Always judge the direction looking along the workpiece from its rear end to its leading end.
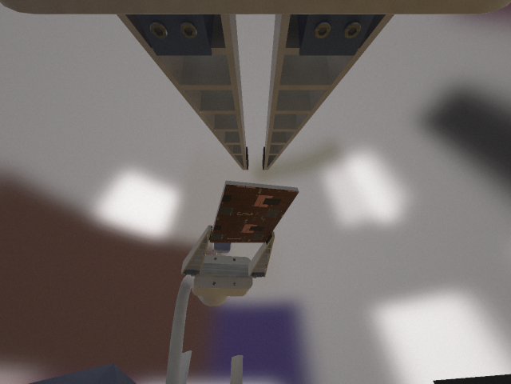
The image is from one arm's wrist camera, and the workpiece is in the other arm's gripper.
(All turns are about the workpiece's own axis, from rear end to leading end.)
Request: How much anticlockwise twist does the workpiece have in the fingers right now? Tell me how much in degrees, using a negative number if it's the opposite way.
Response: -5
